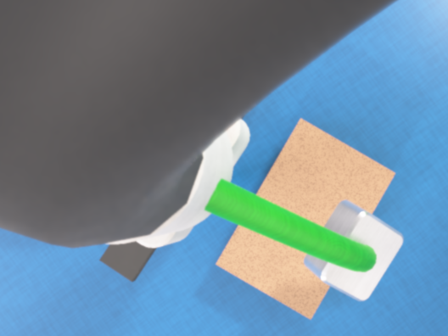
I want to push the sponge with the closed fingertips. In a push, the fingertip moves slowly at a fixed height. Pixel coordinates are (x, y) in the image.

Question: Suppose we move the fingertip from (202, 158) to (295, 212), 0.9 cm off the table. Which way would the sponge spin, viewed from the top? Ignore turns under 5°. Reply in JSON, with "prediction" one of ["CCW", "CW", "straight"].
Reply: {"prediction": "straight"}
